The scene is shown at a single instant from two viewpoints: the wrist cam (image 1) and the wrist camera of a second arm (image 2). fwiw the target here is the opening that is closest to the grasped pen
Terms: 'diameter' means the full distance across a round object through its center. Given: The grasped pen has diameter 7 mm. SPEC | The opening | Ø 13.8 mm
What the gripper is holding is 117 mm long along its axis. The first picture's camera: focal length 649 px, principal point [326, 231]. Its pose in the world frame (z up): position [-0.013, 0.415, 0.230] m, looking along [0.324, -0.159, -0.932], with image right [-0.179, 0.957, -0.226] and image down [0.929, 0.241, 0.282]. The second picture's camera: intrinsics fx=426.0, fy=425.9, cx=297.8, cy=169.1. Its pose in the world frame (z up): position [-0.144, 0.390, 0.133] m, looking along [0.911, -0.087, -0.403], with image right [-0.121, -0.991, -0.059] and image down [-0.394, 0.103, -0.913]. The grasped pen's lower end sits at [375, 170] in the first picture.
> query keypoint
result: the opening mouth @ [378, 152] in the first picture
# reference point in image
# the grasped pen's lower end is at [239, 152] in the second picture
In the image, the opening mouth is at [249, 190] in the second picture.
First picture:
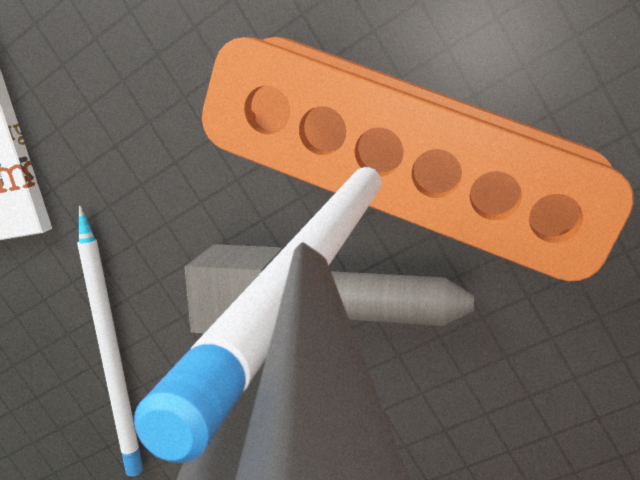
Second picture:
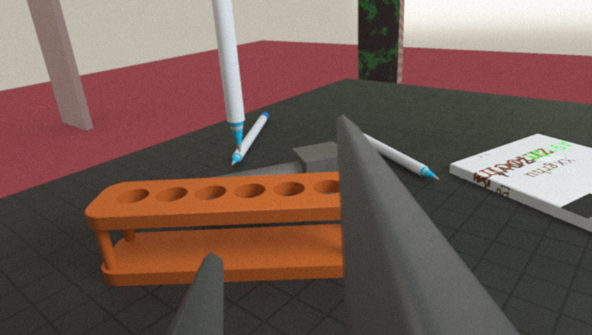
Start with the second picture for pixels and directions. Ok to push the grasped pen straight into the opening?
Yes. It's lined up and straight, so slide it straight in.
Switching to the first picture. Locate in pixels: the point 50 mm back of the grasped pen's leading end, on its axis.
[333, 224]
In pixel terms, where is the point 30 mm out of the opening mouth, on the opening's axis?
[359, 173]
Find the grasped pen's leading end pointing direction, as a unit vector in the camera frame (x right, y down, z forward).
[0.23, -0.28, 0.93]
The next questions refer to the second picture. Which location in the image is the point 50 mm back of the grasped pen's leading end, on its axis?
[224, 26]
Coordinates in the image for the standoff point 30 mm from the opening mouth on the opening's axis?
[241, 124]
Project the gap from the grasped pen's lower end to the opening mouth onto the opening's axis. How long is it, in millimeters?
17.6 mm
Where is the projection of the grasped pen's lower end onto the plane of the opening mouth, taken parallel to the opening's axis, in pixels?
[244, 189]
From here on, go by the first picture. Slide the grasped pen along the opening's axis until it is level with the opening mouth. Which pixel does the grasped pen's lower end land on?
[385, 158]
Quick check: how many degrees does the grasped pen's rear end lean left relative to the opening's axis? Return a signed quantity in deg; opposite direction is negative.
0
